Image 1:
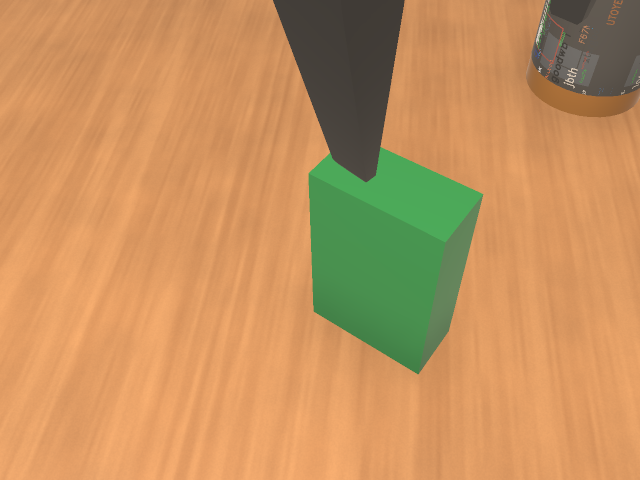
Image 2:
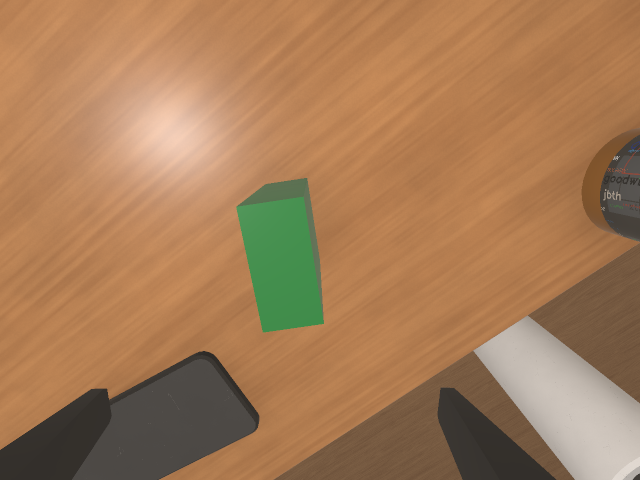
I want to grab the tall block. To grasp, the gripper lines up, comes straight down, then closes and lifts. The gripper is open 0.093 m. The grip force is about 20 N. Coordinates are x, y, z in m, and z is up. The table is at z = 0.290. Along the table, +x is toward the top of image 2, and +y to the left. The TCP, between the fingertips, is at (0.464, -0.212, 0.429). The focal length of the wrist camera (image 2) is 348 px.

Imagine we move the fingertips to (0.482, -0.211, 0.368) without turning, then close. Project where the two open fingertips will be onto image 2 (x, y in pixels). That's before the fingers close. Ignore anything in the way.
(180, 269) and (392, 270)

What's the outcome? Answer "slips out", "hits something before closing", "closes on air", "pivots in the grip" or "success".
success

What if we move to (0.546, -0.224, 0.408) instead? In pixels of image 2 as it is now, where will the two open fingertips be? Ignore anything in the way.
(150, 100) and (480, 105)

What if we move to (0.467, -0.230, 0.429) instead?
(173, 391) and (502, 390)

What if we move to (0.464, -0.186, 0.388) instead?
(102, 329) and (339, 329)

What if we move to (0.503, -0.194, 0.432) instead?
(3, 274) and (385, 275)
